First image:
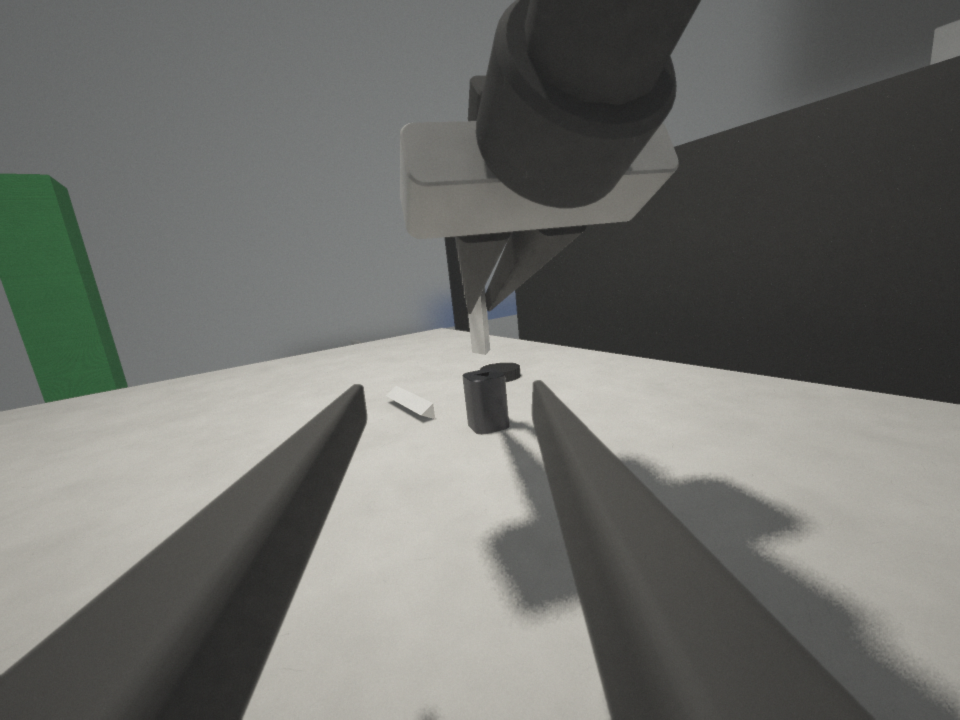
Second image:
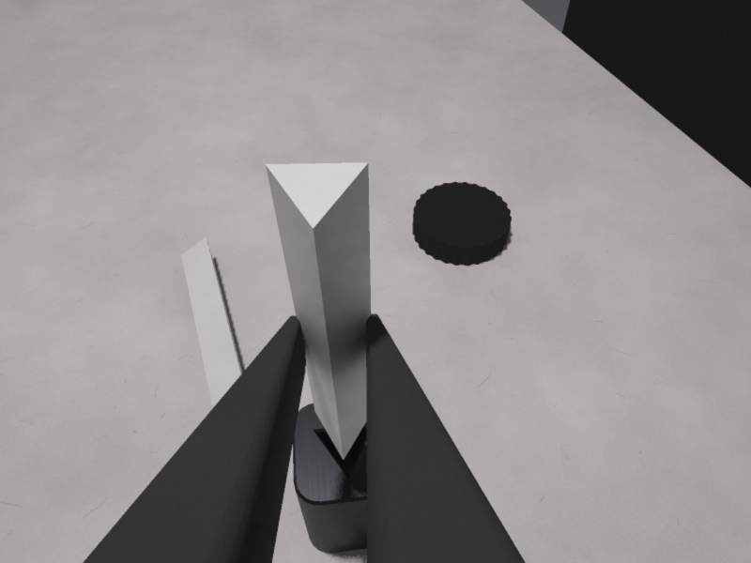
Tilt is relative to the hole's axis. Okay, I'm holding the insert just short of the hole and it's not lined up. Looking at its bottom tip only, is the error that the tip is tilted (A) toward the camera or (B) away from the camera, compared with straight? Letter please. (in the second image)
B
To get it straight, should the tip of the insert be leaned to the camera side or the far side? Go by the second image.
Lean it 3° to the camera side.
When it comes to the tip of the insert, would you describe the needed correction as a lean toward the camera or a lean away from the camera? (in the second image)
Toward
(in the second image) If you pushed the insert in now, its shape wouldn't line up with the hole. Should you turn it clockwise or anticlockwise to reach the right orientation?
Turn it anticlockwise.
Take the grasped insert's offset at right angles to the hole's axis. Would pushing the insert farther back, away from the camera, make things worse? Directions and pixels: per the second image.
No
